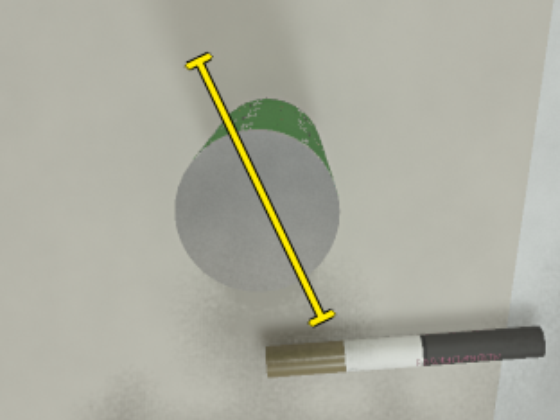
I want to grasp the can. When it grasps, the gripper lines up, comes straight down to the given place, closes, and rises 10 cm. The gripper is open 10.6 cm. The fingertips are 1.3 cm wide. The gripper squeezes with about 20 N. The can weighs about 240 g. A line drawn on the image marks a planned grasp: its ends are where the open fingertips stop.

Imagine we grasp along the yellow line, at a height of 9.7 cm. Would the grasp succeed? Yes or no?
Yes
